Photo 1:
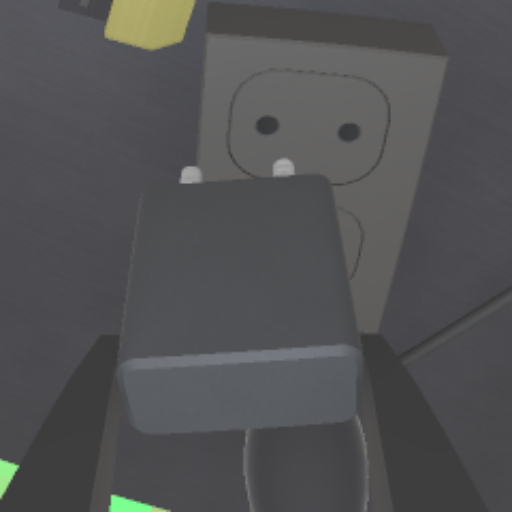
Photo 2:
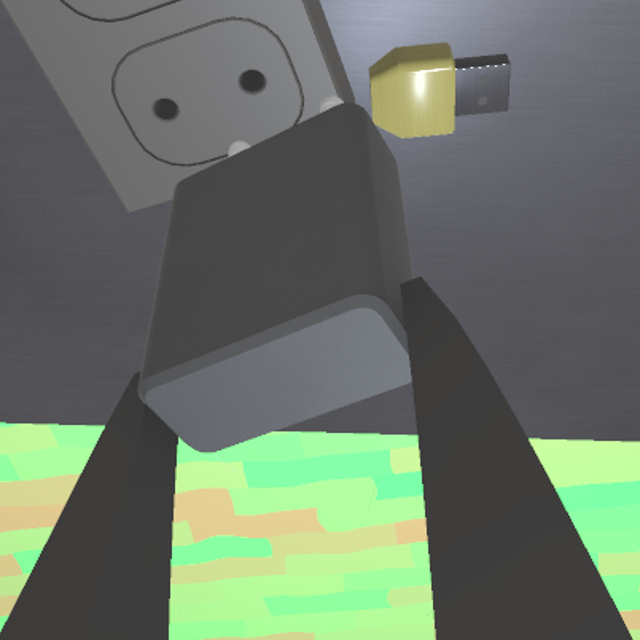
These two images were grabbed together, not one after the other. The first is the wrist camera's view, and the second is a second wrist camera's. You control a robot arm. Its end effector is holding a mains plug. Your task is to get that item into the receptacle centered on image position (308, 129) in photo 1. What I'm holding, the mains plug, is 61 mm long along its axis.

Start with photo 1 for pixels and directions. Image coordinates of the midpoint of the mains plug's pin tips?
[237, 169]

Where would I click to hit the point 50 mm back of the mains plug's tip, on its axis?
[241, 343]

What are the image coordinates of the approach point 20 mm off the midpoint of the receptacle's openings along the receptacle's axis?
[316, 178]

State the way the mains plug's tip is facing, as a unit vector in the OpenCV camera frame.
[-0.02, -0.64, 0.77]

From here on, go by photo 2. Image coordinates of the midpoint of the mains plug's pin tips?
[285, 127]

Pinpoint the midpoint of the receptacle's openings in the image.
[208, 96]

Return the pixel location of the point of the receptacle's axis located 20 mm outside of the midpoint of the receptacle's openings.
[200, 151]

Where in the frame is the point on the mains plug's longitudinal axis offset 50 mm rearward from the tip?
[280, 323]

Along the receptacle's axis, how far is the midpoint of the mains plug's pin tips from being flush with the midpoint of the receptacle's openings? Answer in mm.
20 mm

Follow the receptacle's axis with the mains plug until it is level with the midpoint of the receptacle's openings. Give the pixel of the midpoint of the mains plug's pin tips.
[286, 73]

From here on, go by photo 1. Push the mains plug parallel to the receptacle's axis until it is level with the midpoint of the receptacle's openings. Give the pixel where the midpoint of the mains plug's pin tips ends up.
[237, 122]

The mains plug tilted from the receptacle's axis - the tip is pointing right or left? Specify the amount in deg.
0°

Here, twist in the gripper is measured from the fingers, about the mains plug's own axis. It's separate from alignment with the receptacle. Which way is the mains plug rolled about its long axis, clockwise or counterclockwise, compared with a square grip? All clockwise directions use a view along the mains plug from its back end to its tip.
counterclockwise

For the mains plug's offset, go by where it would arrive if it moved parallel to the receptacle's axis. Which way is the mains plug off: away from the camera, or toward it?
toward

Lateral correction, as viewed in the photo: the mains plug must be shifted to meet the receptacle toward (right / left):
Right

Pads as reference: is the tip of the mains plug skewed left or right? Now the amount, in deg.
left, 1°

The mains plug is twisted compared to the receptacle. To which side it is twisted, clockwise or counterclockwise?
Counterclockwise

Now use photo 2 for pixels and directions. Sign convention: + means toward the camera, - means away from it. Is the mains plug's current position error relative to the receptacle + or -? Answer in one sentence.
The error is +.

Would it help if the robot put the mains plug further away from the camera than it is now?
Yes
